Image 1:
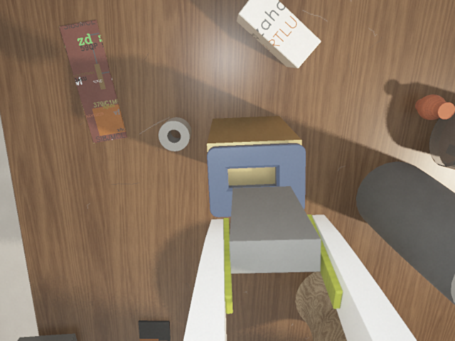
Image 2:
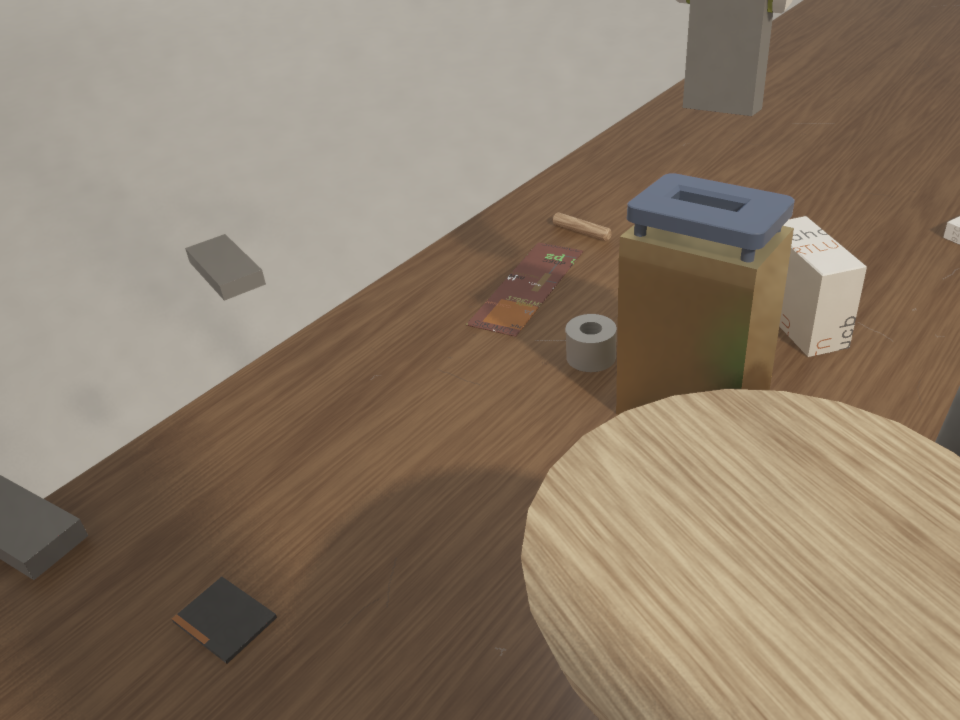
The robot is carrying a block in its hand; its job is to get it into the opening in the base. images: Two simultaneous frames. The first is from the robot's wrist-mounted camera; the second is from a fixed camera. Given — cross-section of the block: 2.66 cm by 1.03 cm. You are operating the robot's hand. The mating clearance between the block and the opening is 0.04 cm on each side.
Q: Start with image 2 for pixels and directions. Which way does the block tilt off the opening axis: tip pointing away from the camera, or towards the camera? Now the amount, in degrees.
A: towards, 2°
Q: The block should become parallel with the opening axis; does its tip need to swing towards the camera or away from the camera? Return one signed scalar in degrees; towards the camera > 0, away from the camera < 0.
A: -2
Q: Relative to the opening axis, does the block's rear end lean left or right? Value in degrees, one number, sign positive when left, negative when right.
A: 1
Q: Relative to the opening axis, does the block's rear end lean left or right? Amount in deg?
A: left, 1°
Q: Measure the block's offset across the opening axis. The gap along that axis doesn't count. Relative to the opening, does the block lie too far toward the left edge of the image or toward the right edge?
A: It lies too far toward the right edge.
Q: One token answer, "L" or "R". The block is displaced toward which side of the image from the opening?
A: R
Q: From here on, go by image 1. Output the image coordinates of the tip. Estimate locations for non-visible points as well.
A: [261, 197]
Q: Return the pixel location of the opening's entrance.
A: [252, 178]
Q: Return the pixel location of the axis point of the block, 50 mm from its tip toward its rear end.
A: [272, 243]
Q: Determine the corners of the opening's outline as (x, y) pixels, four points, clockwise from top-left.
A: [227, 169], [276, 167], [276, 186], [228, 188]
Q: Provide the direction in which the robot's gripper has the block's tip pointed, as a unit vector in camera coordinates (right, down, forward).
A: [0.03, -0.22, 0.98]
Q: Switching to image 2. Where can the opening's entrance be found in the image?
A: [707, 197]
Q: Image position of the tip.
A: [721, 108]
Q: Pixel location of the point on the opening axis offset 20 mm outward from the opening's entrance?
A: [712, 148]
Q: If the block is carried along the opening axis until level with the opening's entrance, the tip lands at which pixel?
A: [711, 198]
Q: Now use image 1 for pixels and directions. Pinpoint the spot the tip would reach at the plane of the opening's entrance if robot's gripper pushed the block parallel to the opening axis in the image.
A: [255, 178]
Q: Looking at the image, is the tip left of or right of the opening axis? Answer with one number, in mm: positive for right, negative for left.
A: 2
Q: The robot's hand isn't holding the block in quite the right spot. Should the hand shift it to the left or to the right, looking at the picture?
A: It should shift it to the left.
